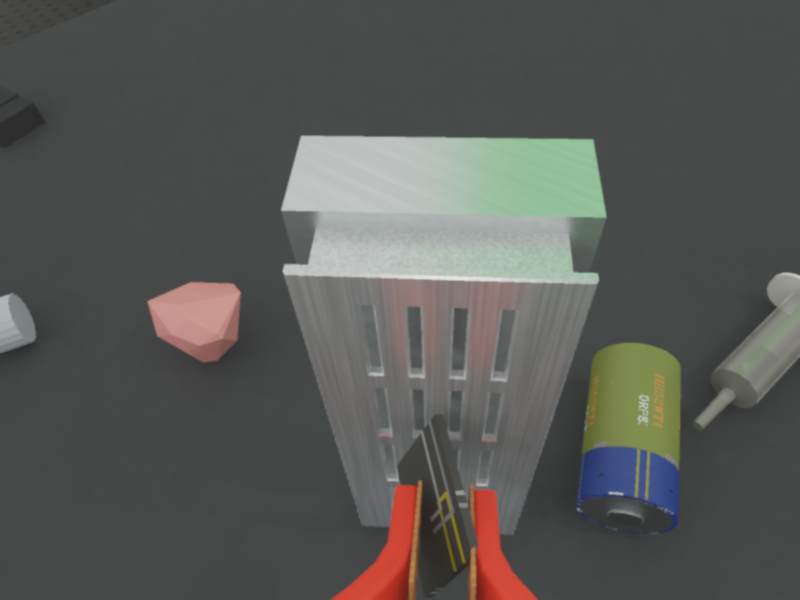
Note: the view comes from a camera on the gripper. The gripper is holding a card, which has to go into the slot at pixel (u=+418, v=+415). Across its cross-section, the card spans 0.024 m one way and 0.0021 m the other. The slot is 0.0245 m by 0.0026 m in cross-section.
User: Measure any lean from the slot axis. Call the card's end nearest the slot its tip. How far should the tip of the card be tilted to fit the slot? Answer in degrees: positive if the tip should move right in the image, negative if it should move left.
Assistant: +16°
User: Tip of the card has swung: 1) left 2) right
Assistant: 1
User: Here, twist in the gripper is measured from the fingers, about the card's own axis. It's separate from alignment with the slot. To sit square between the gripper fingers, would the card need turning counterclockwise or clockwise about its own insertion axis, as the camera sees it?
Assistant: Counterclockwise
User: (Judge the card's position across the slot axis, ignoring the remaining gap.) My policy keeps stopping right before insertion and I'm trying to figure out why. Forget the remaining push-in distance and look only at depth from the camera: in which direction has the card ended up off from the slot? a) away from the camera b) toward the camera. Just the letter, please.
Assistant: a
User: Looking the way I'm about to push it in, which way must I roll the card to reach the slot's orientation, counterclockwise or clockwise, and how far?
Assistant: Counterclockwise, 25°.
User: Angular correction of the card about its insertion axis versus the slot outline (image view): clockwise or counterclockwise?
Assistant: counterclockwise
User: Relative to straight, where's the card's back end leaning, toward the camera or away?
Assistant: It's leaning toward the camera.
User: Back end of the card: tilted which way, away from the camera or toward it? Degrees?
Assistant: Toward the camera, 4°
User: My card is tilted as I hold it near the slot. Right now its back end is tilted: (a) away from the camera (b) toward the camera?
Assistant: b
